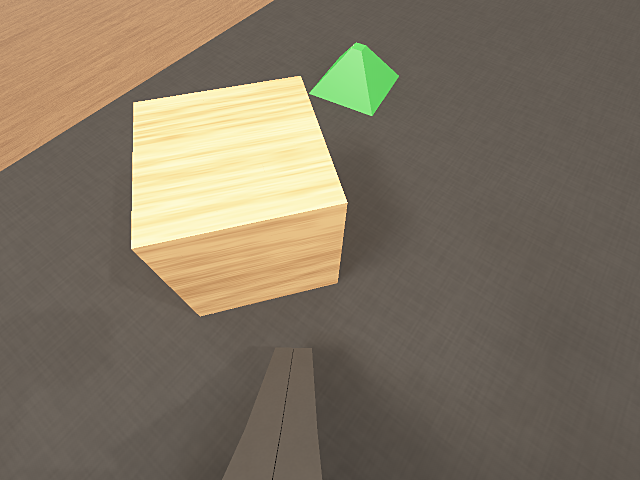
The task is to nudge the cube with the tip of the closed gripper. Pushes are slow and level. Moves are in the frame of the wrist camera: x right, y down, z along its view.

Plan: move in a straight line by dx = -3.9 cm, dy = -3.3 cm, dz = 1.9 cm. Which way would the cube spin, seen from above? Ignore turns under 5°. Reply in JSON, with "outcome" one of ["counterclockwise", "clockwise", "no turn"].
{"outcome": "clockwise"}

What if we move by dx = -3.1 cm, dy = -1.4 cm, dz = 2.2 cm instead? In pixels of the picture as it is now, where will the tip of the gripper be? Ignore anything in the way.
[229, 310]

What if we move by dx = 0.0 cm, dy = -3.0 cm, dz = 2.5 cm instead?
[298, 273]
